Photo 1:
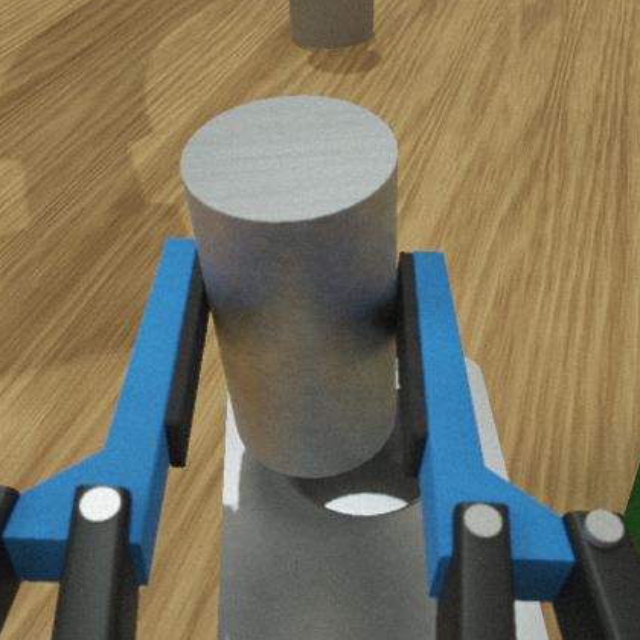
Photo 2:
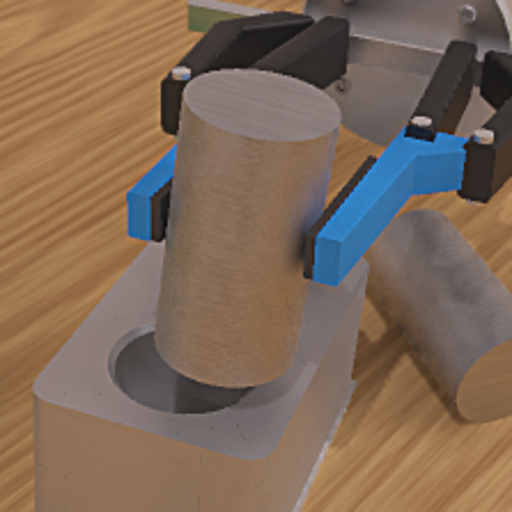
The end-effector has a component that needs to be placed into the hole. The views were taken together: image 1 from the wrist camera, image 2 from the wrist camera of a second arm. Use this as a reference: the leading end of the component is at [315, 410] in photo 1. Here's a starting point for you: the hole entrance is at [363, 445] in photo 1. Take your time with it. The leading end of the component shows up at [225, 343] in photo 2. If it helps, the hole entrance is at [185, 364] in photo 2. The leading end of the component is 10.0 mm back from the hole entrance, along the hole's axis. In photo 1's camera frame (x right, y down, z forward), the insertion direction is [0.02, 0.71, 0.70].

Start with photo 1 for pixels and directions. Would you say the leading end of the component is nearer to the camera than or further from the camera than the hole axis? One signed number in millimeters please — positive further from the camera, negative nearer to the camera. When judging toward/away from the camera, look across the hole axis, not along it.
0.6
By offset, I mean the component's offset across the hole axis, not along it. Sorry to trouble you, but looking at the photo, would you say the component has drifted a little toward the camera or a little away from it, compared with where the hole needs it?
away
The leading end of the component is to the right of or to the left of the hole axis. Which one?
left
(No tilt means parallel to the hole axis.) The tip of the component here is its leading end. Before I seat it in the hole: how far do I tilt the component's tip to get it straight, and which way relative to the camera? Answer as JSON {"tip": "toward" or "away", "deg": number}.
{"tip": "toward", "deg": 3}
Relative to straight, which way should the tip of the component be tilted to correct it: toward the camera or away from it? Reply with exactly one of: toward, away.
toward
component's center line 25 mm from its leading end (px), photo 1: [306, 320]
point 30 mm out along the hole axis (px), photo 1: [365, 337]
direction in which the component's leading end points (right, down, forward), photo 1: [0.06, 0.68, 0.73]
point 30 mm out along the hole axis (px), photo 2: [193, 255]
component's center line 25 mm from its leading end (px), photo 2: [240, 248]
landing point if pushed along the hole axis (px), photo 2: [222, 377]
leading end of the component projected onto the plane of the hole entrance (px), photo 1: [316, 443]
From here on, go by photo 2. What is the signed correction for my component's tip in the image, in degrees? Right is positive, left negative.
3°
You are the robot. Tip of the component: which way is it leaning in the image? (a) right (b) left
b
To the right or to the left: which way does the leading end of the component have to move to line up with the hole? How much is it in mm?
8.6 mm left
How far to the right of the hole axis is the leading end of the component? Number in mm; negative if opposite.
8.6
